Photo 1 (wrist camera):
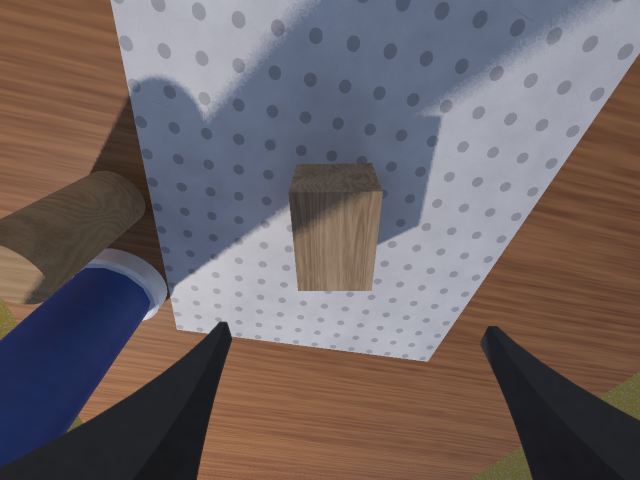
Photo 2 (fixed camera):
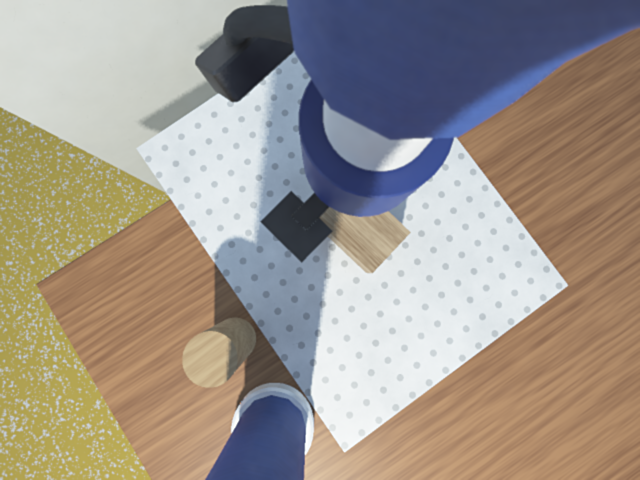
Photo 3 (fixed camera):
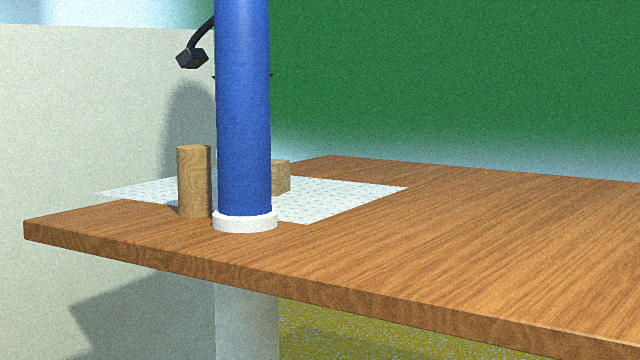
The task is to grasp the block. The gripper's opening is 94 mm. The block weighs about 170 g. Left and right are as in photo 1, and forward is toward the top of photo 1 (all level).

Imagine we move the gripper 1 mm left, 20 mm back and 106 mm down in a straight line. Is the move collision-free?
Yes
